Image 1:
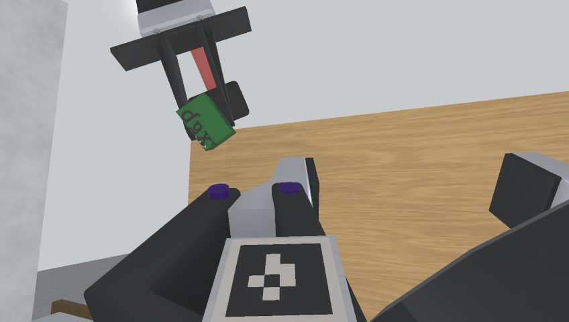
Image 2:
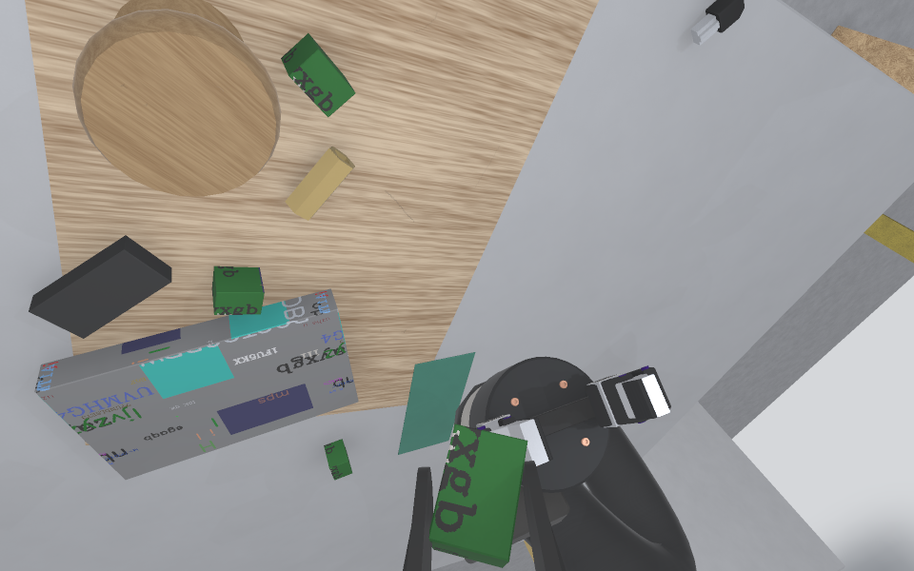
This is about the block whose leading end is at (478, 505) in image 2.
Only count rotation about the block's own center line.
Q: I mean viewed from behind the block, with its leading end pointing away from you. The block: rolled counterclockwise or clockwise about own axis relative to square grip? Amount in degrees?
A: clockwise, 16°
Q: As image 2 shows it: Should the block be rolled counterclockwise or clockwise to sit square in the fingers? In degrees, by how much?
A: counterclockwise, 16°
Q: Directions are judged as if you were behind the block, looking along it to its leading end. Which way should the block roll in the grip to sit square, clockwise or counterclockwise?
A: counterclockwise
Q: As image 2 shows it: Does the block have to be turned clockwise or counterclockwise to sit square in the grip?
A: counterclockwise
